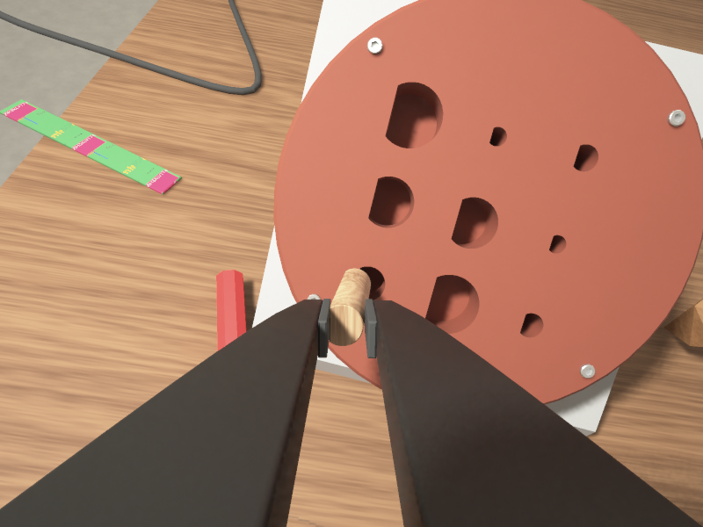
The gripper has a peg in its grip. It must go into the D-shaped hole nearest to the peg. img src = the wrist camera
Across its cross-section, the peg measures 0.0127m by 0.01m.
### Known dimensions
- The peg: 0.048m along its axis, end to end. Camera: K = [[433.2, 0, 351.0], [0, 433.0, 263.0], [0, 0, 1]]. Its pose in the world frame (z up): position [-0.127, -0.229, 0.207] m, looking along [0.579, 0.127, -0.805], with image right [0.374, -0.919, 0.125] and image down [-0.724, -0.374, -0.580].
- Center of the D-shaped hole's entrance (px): (367, 283)
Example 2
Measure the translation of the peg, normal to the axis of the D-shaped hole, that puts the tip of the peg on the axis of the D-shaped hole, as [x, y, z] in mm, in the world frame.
[1.5, -4.7, 0.7]
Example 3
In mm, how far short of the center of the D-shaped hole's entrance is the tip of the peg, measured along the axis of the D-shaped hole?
Can't tell exactly from nearly end-on: probably 0 to 10 mm. A look from the side would settle it.
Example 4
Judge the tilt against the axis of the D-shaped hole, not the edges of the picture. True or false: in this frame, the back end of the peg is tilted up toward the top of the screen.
False
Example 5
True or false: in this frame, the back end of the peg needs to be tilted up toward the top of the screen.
True
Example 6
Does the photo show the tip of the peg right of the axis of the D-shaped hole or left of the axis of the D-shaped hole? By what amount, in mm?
Left, 5 mm
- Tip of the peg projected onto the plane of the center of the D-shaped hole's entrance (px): (355, 283)
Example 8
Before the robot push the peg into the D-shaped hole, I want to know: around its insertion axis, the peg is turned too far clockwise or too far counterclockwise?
Too far counterclockwise
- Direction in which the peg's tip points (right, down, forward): [0.09, -0.21, 0.97]
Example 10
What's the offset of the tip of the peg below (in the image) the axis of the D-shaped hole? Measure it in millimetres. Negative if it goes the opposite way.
0
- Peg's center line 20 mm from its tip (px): (350, 298)
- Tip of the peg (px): (354, 283)
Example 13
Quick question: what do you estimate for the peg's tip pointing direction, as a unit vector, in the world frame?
[0.75, 0.12, -0.66]
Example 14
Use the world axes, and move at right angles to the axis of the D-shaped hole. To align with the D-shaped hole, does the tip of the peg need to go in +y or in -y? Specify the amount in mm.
-y, 5 mm
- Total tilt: 4°
